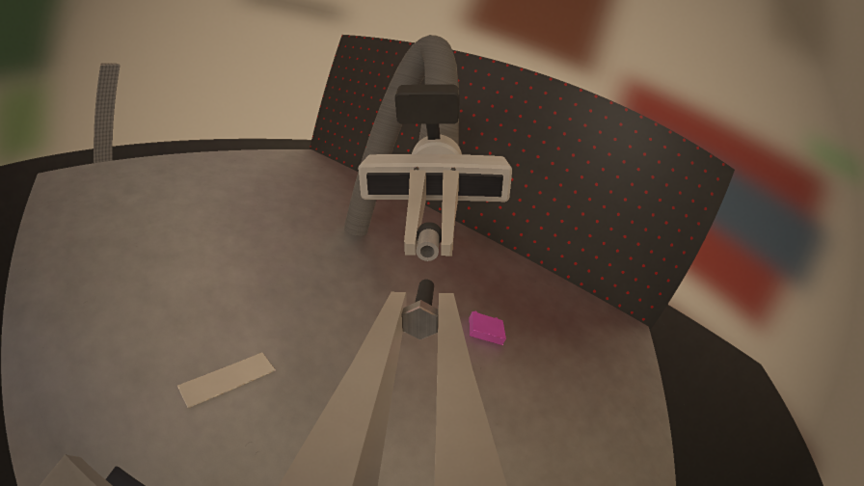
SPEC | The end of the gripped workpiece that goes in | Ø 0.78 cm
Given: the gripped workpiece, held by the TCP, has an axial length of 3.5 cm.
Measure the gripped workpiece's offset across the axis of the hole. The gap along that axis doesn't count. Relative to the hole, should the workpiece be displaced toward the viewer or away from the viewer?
Toward the viewer
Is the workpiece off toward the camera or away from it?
away
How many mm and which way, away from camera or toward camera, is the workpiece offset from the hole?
2.0 mm away from the camera.
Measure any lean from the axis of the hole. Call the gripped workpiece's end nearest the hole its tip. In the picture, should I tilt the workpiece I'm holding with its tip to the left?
Yes
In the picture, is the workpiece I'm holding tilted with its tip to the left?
No
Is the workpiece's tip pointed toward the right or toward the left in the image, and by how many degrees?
Toward the right, 2°
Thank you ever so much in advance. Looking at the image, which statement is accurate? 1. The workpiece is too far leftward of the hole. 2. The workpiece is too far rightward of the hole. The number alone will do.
2
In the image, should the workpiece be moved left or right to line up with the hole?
Left
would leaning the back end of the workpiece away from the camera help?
yes
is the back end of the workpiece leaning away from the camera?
no
